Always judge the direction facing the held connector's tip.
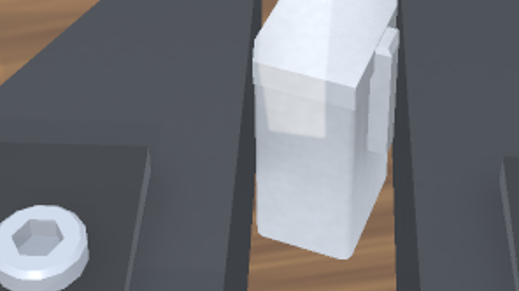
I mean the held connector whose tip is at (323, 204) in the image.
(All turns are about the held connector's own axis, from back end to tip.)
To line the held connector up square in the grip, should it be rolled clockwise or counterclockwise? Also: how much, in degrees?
Clockwise, 19°
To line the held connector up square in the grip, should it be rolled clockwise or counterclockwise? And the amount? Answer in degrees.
Clockwise, 19°
